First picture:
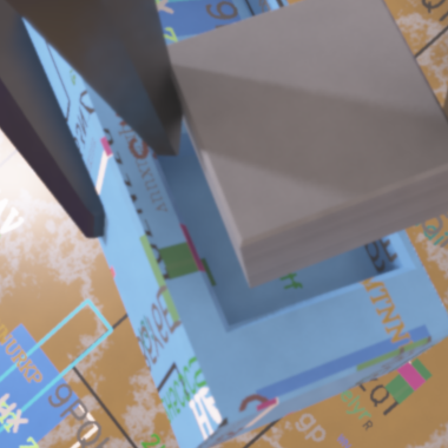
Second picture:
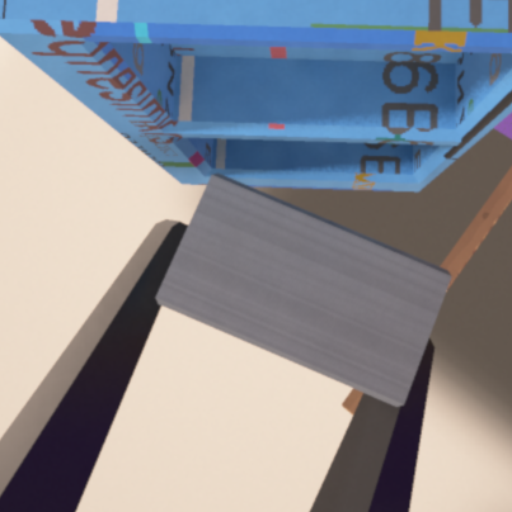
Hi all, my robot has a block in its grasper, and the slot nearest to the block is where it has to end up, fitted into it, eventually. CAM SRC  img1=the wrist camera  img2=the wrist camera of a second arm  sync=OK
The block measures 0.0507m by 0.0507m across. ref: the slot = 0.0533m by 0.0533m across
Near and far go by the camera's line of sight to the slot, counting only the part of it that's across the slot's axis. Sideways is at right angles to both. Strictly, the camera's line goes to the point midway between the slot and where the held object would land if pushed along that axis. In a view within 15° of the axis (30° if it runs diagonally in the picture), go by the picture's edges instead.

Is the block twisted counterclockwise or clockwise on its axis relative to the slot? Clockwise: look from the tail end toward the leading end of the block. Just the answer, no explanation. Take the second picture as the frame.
clockwise
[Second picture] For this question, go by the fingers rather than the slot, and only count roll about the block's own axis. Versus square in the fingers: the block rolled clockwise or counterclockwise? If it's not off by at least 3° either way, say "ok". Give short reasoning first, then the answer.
Across its leading end, its midline runs from x=223, y=192 to x=422, y=277
Square in the fingers, that would run from x=230, y=189 to x=406, y=276
So it's rolled about 24° counterclockwise
So: counterclockwise
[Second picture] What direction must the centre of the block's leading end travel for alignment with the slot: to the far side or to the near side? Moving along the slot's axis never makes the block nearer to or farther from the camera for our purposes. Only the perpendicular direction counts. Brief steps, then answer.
The second picture: leading end at x=322, y=234, slot at x=312, y=163
The first picture: leading end at x=311, y=162, slot at x=282, y=201
Let g be the gap along the axis, d the offset away from the second picture's camera, and s the offset to the right in the second picture
s ≈ 2.8 mm
In the second picture it looks 16.0 mm out along the axis: 0.99 g + 0.15 d = 16.0
In the first picture it looks 0.5 mm across the axis (right is positive): 0.81 d + 0.59 s = 0.5
Solving: g = 16.4 mm, d = -1.4 mm
So: far side
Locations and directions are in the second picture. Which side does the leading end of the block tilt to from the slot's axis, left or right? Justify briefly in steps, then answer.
Leading end at x=322, y=234
20 mm back along its center line: x=288, y=317
If it were straight, that would be at x=320, y=324
The difference has a component of 32.1 px left
At about 4.52 px/mm, that's 32.1 / 4.52 = 7.1 mm
Its tail end leans asin(7.1 / 20) = 21° that way, so its leading end points right
So: right
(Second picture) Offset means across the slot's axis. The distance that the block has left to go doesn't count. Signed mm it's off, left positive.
-2.8 mm
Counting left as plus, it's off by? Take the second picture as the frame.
-2.8 mm
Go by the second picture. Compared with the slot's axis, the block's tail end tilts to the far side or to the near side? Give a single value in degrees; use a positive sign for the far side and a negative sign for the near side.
-4
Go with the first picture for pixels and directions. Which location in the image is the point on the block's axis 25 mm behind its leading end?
x=310, y=107
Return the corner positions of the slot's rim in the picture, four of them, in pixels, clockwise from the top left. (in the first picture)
x=150, y=135, x=325, y=102, x=407, y=264, x=230, y=323
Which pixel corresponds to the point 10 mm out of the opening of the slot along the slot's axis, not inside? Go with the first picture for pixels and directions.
x=295, y=182
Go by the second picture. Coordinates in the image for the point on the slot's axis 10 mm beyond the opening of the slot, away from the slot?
x=311, y=206
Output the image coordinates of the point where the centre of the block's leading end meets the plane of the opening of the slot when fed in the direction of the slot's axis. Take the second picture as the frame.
x=324, y=163
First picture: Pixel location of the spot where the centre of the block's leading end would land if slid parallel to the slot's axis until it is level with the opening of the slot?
x=289, y=194
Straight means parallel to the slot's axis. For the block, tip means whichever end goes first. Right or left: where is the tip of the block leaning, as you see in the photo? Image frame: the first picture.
right
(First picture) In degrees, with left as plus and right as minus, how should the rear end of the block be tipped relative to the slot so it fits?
-15°
